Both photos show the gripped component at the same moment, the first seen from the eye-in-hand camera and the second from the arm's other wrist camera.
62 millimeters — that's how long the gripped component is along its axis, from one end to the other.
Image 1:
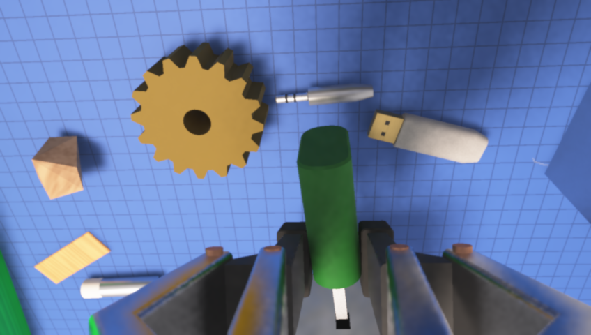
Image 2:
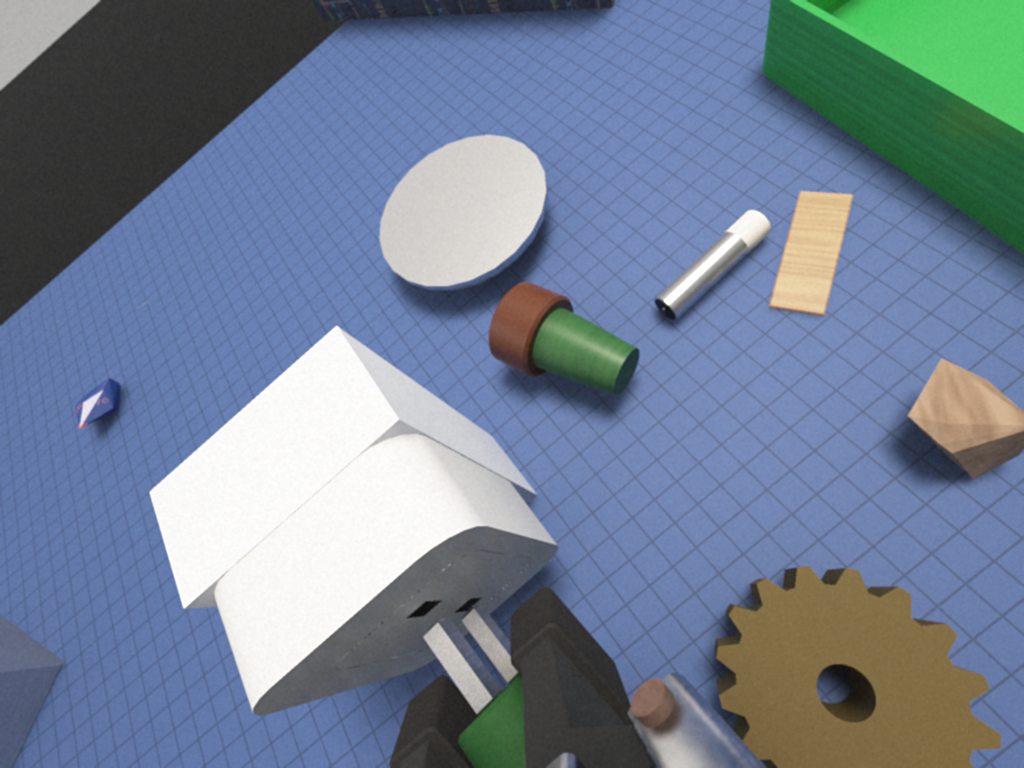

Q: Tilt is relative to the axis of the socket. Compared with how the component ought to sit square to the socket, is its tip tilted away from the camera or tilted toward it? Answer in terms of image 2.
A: Toward it

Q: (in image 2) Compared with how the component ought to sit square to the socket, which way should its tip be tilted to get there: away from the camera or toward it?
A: Away from the camera

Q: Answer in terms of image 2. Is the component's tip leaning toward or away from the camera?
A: It's leaning toward the camera.

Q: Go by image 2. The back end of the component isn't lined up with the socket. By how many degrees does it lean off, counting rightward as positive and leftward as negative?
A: +6°
